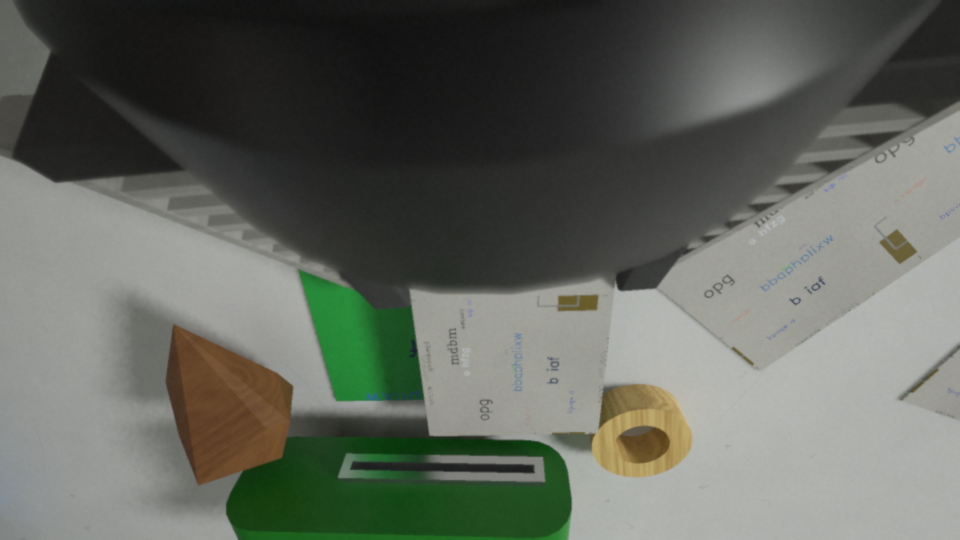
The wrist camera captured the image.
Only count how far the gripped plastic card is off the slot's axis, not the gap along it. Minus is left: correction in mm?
-22.7 mm

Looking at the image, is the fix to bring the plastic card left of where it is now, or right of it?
The fix is to bring it left.

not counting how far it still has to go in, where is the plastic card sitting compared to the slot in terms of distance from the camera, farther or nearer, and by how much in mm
farther, 9.8 mm

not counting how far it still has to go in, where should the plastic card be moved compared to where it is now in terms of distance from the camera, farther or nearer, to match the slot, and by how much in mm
nearer, 9.8 mm
